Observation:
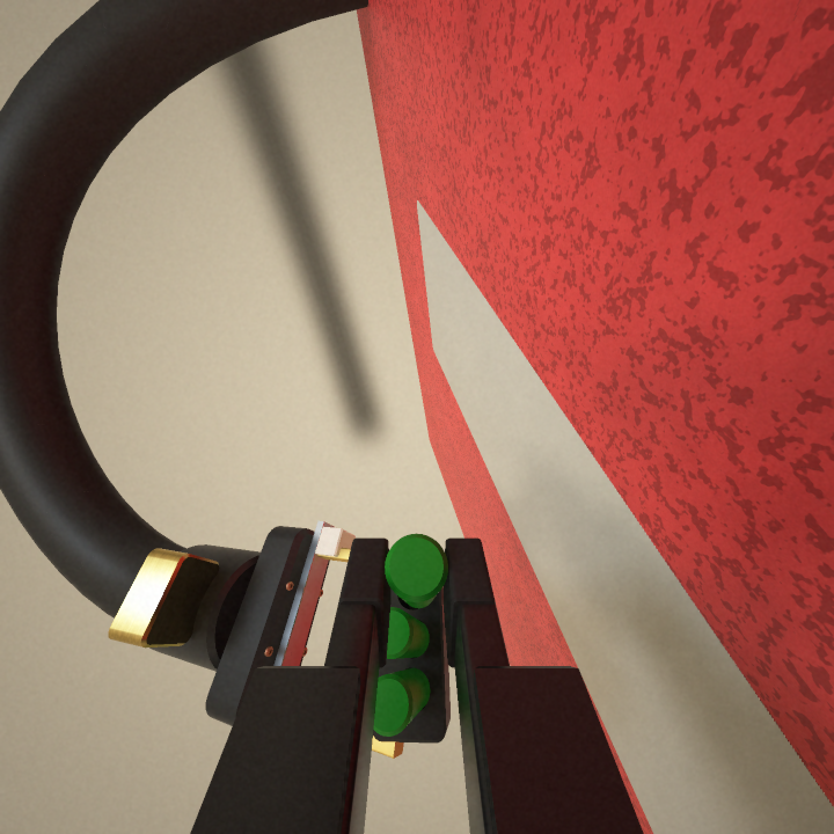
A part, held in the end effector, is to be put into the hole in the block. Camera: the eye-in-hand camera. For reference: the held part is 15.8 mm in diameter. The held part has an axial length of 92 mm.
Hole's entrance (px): x=412, y=592
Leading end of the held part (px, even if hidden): x=418, y=589
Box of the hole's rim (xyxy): [397, 575, 428, 610]
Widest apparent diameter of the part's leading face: 31 px
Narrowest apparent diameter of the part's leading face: 28 px
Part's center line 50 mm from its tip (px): x=417, y=580
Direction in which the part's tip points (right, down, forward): [0.01, 0.49, 0.87]
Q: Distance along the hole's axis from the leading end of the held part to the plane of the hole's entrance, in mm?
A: Hard to tell when looking along the axis: probably 2 to 24 mm. A look from the side would settle it.
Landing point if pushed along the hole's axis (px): x=422, y=594
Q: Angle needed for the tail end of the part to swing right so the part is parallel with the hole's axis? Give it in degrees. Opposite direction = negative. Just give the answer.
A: -7
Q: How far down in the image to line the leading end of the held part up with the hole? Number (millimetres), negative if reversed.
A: -1.0
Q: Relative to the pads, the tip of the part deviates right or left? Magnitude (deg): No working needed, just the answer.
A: Right, 1°
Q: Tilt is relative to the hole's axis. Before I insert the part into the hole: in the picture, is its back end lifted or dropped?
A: Dropped
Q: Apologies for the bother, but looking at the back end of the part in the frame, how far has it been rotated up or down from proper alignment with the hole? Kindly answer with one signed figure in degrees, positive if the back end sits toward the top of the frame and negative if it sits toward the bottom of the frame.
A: -5°
